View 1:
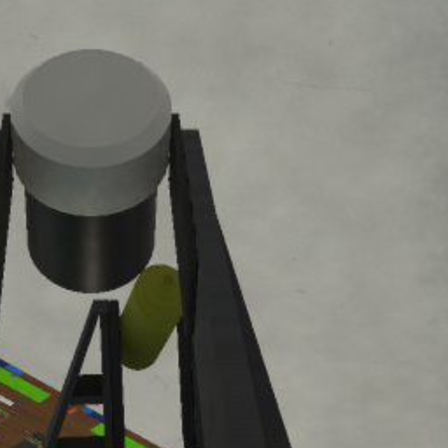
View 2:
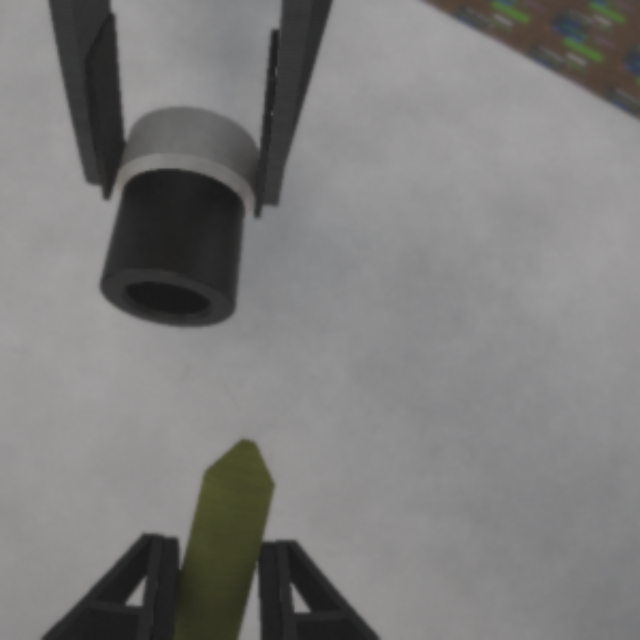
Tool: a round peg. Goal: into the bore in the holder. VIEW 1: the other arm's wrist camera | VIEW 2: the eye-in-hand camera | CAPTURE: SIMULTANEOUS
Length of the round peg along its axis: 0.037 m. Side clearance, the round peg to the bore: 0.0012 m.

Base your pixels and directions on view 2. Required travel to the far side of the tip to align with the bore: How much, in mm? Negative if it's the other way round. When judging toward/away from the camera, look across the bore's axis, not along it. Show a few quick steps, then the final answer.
View 2: tip at [248, 440], bore at [166, 302]
View 1: tip at [168, 280], bore at [91, 238]
Let g be the gap along the axis, d the offset away from view 2's camera, and s the offset to the right in view 2
s ≈ 14.3 mm
In view 2 it looks 19.3 mm out along the axis: 0.92 g + 0.39 d - 0.03 s = 19.3
In view 1 it looks 7.1 mm out along the axis: 0.62 g - 0.79 d - 0.04 s = 7.1
Solving: g = 19.2 mm, d = 5.3 mm
=> -5.3
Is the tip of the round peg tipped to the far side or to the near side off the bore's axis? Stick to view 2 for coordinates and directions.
near side
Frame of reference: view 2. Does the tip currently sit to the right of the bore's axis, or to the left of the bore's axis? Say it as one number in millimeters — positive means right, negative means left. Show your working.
Tip at [248, 440], bore at [166, 302]
Gap along the axis ≈ 19.2 mm
Pushed straight in, it lands at [256, 326]
Its miss has a component of 92.6 px right
Scale that way ≈ 6.48 px/mm
Offset = 92.6 / 6.48 = 14.3 mm
=> 14.3
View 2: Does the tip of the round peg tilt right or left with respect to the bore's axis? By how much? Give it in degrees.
right, 6 degrees
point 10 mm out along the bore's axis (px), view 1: [91, 277]
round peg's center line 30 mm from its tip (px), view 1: [141, 333]
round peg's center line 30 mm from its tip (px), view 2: [207, 614]
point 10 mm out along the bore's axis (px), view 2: [156, 362]
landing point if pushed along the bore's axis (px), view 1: [173, 208]
